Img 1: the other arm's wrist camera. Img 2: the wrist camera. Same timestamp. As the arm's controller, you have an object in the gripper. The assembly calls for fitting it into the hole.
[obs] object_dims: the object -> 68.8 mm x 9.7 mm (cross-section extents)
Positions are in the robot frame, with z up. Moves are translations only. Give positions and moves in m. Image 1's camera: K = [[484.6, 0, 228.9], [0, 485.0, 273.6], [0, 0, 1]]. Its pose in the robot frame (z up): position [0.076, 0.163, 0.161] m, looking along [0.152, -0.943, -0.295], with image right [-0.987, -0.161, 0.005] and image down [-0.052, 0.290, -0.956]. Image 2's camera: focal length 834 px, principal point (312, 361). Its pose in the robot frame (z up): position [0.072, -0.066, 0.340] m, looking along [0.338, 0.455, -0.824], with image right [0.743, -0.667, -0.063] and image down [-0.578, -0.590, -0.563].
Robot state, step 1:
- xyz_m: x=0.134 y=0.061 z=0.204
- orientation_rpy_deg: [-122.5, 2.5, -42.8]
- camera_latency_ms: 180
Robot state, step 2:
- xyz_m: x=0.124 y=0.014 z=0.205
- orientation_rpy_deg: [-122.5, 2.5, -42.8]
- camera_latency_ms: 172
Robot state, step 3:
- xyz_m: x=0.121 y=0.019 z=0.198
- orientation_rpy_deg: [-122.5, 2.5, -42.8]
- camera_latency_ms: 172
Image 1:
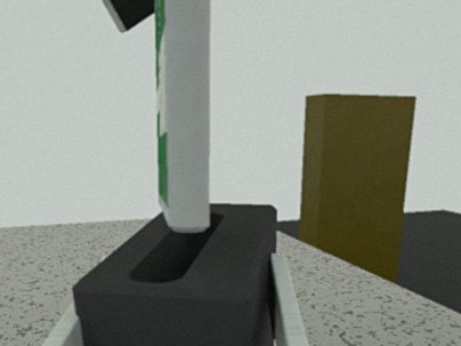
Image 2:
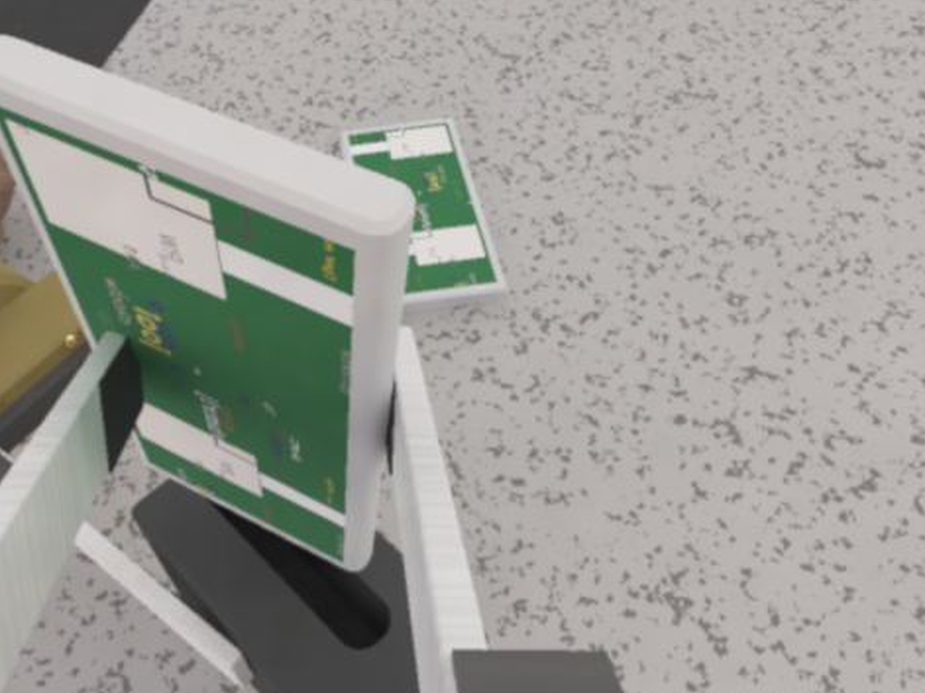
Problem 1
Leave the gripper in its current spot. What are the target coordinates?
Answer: x=0.121 y=0.019 z=0.198

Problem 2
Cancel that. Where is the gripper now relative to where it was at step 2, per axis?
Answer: x=-0.003 y=0.005 z=-0.007
